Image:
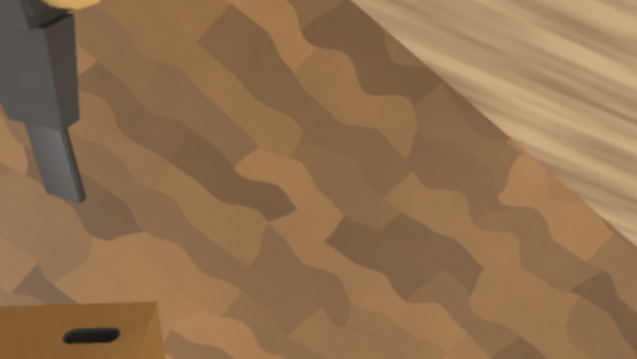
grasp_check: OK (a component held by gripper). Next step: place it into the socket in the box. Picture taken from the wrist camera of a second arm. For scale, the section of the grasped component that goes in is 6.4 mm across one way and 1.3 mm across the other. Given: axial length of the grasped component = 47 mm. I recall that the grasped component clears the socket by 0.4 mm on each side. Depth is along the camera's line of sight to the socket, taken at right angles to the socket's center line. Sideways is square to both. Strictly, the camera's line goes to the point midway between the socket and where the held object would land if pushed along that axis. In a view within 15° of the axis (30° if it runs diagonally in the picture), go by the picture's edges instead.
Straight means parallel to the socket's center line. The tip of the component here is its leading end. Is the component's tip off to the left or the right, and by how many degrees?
The right, 3.5°
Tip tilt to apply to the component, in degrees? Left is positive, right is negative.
+3.5°
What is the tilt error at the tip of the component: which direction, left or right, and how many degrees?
Right, 3.5°
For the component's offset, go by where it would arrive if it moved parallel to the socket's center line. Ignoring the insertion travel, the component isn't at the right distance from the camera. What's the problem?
It's too far from the camera.
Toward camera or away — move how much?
2.6 mm toward the camera.
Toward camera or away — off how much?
2.6 mm away from the camera.
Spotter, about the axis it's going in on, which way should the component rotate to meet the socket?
Counterclockwise
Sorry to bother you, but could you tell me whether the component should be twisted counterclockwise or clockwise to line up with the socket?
Counterclockwise
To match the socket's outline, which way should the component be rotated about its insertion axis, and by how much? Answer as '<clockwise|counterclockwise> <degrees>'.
counterclockwise 23.3
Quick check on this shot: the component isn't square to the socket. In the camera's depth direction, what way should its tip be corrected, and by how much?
Toward the camera, 5.9°
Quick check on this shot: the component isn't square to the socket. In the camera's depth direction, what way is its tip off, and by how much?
Away from the camera, 5.9°
